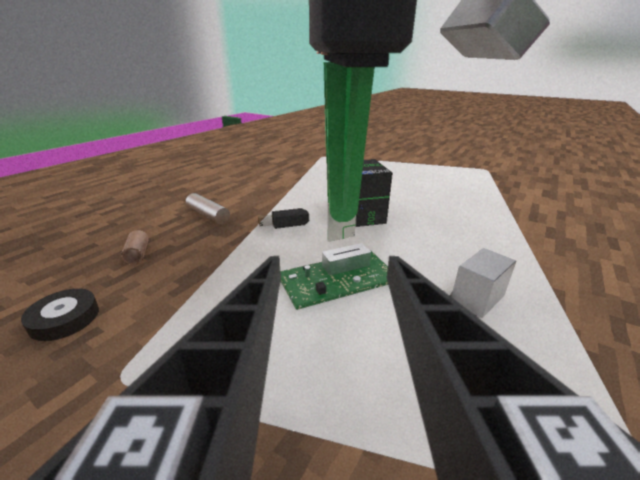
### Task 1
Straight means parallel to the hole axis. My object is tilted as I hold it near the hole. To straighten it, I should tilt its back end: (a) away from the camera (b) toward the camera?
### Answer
b
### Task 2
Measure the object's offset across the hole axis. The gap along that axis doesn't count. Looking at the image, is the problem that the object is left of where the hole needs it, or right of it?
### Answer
It's left of it.
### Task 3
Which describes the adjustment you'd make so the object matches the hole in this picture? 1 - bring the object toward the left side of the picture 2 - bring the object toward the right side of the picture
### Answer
2
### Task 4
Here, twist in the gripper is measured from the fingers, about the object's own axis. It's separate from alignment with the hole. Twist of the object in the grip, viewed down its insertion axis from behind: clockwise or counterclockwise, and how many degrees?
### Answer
Counterclockwise 20°
